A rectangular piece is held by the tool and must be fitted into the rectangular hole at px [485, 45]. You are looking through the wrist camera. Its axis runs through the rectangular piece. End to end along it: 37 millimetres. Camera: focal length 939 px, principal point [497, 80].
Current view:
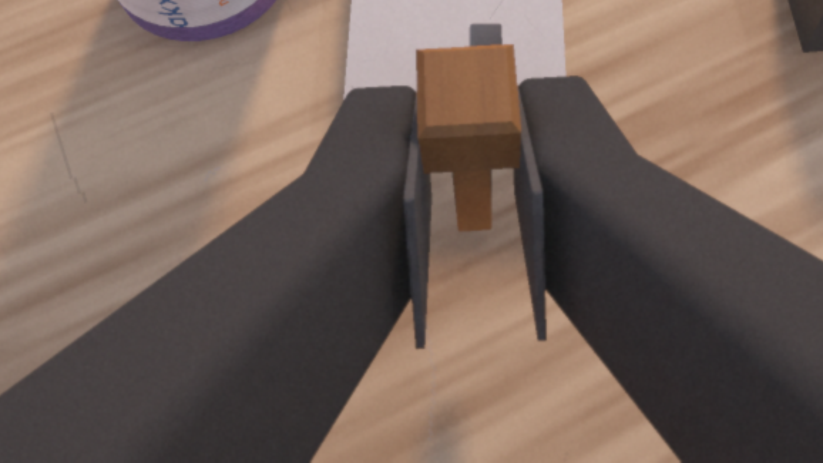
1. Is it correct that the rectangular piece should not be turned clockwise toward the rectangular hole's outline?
No

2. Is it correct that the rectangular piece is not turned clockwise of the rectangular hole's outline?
Yes

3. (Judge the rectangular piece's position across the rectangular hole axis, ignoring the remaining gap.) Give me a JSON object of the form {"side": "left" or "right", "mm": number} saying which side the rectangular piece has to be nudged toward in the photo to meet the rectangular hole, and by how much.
{"side": "right", "mm": 3.6}

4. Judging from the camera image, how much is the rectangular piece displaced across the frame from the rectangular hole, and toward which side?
3.6 mm toward the left

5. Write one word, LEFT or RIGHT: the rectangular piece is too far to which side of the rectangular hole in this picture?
LEFT

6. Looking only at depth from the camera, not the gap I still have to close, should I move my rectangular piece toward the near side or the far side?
Toward the far side.
